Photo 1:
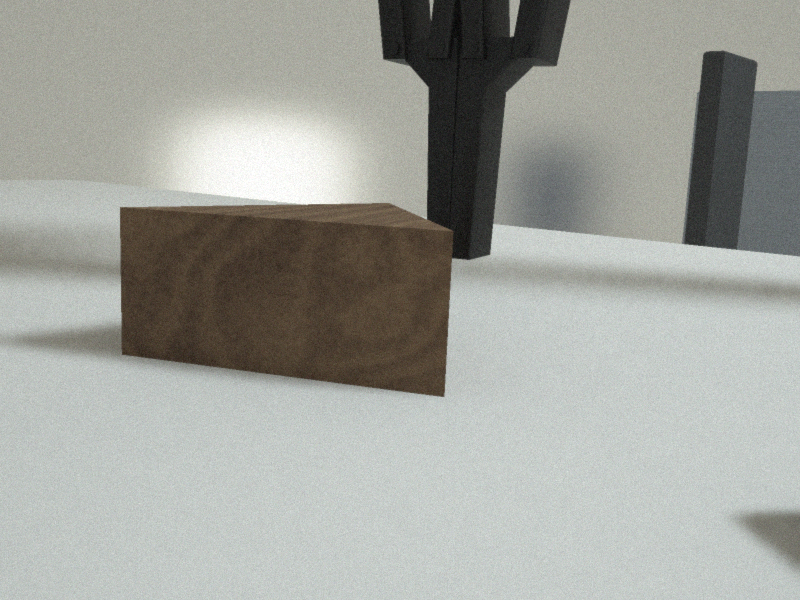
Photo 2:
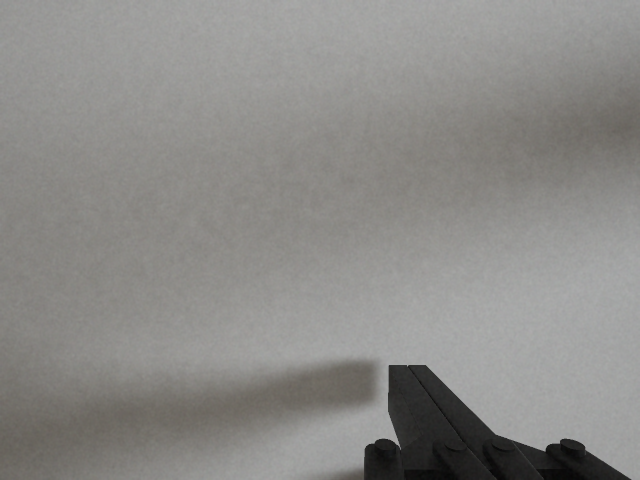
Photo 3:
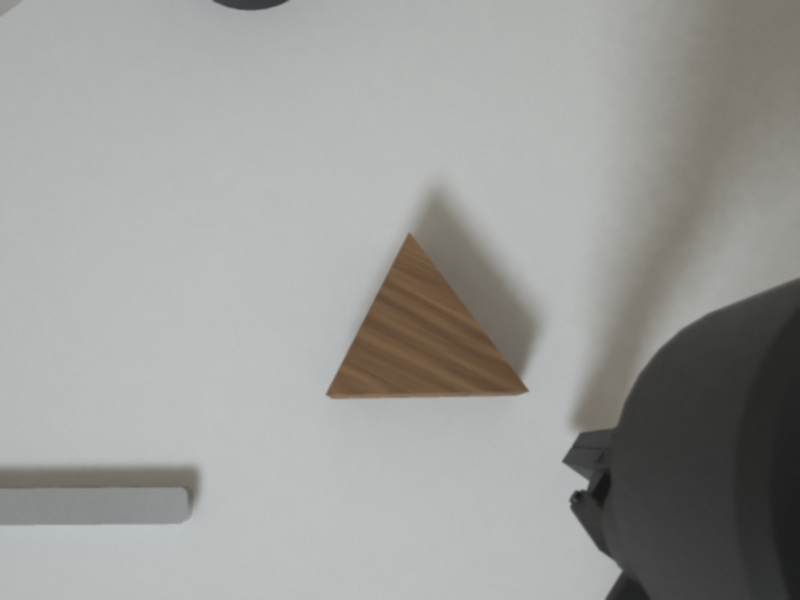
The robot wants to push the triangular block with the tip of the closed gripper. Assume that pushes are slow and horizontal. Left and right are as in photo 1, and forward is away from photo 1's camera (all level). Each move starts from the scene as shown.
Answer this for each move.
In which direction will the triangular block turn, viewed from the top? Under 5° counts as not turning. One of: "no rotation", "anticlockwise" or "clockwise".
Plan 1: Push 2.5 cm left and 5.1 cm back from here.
anticlockwise
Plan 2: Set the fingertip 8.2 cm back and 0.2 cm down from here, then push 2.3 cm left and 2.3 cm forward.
anticlockwise
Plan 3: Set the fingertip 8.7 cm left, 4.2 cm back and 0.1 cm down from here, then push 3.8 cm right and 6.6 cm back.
anticlockwise
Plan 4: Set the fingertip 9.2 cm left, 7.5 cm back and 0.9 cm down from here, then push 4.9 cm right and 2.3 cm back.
anticlockwise
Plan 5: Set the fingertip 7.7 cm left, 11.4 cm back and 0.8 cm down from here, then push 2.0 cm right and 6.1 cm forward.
clockwise
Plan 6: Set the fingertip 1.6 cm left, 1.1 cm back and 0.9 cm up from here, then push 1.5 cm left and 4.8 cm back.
no rotation
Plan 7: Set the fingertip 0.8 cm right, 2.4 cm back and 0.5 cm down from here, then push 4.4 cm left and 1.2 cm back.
anticlockwise
